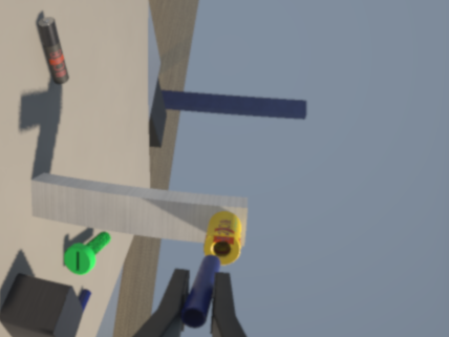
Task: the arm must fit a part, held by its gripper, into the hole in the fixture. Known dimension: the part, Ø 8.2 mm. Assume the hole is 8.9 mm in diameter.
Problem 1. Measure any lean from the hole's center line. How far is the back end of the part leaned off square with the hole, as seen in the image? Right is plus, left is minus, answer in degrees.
-2°

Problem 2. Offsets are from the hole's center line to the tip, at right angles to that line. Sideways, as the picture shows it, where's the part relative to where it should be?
Too far left

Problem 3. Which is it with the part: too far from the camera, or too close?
Too close to the camera, 3.6 mm.

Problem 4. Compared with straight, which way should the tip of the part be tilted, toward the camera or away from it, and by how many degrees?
Toward the camera, 8°
